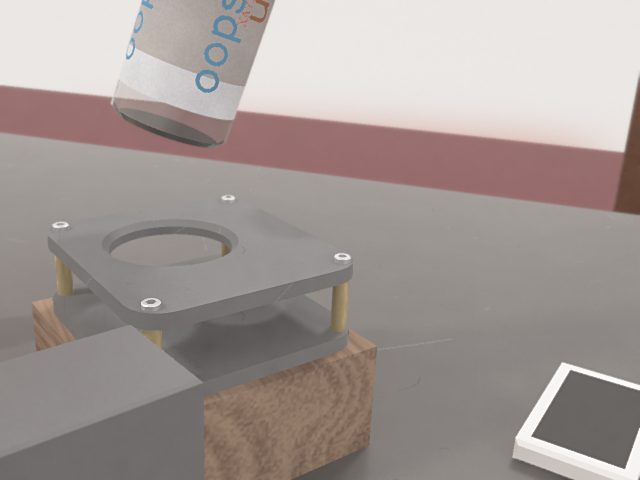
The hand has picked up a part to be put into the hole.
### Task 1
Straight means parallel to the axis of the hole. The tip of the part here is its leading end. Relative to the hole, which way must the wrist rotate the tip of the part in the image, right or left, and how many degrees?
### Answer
Right, 19 degrees
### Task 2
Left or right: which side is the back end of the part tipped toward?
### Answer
Right
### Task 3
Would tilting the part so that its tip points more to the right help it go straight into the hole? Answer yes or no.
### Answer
yes
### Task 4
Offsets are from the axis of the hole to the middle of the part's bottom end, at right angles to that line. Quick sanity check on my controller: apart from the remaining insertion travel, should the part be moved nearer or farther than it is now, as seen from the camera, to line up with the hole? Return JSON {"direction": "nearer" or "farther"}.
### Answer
{"direction": "nearer"}
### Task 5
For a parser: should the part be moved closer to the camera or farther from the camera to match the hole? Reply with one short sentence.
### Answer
It should be moved closer to the camera.
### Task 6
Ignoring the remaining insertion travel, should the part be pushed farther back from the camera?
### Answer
No.
